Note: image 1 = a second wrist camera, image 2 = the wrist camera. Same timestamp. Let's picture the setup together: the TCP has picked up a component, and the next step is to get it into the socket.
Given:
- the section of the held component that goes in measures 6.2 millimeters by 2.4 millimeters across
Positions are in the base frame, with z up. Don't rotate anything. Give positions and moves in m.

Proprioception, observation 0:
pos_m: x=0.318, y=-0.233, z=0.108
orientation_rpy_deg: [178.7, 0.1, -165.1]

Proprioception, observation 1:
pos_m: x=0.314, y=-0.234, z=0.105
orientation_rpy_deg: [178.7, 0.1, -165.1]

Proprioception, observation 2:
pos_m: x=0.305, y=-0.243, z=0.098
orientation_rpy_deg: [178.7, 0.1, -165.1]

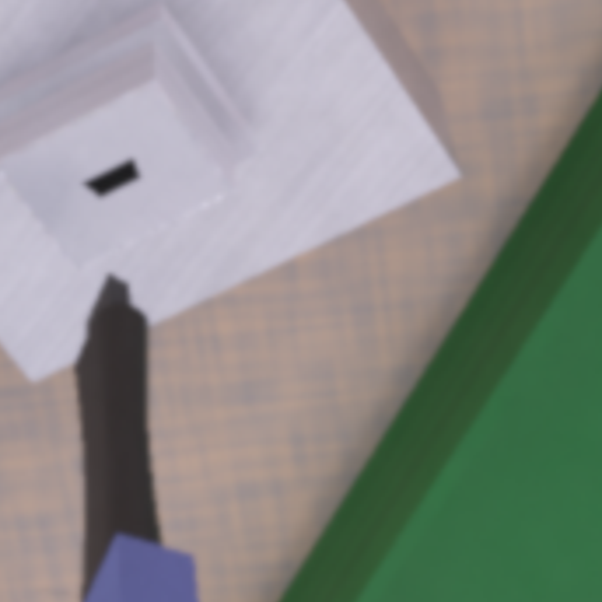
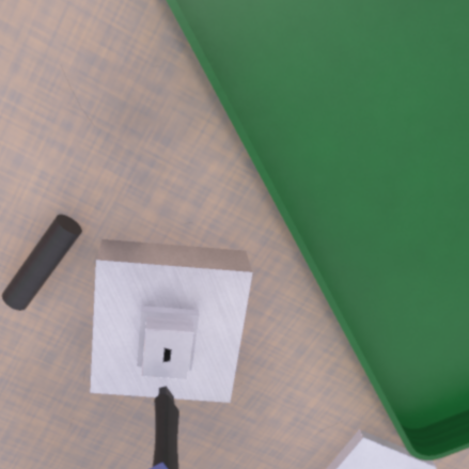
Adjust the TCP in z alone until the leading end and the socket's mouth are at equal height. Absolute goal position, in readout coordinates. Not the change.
x=0.305, y=-0.243, z=0.080
